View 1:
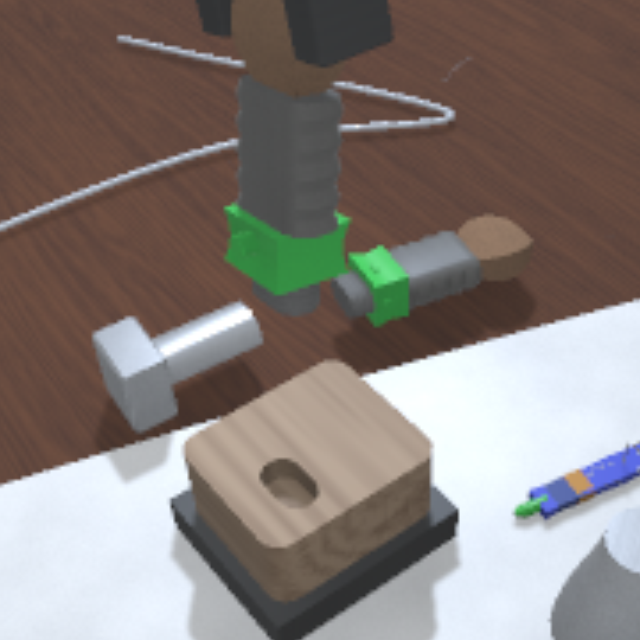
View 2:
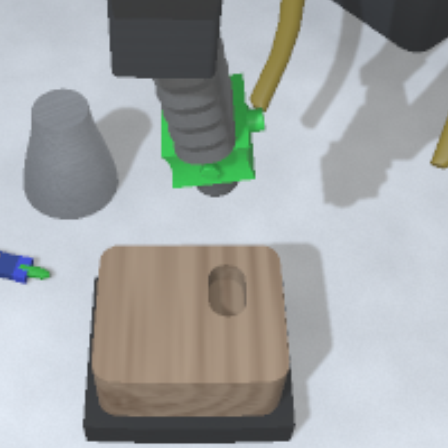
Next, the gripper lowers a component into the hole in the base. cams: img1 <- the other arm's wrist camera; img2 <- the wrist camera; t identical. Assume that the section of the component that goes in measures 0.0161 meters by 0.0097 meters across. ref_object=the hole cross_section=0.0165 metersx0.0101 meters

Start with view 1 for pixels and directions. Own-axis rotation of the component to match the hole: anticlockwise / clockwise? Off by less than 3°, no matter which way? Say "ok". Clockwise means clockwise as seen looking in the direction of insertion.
ok

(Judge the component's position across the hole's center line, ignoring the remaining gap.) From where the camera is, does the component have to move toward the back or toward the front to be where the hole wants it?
front

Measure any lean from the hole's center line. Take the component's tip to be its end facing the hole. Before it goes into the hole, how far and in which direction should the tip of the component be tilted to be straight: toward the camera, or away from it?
11.2° away from the camera

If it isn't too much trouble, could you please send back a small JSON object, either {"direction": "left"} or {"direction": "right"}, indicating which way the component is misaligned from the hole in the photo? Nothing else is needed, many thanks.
{"direction": "right"}

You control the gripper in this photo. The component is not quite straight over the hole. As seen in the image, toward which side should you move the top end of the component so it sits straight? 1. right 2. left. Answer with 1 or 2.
2

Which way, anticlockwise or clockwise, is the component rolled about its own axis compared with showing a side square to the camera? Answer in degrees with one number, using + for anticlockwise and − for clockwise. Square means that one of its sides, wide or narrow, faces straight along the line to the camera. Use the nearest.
35.3
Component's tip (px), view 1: (285, 297)
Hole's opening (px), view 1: (289, 483)
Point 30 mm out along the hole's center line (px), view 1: (278, 393)
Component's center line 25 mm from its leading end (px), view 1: (287, 181)
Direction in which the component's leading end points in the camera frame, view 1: [-0.03, 0.76, 0.64]
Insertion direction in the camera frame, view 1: [0.05, 0.62, 0.78]
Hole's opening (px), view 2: (227, 290)
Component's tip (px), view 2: (217, 166)
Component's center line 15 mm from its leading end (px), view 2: (206, 124)
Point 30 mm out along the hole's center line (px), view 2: (234, 223)
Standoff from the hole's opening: 52.9 mm
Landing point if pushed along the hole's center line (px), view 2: (208, 295)
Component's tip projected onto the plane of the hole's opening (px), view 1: (302, 469)

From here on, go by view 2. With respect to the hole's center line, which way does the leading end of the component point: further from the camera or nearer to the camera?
Further

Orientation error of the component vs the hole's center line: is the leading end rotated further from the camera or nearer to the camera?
Further
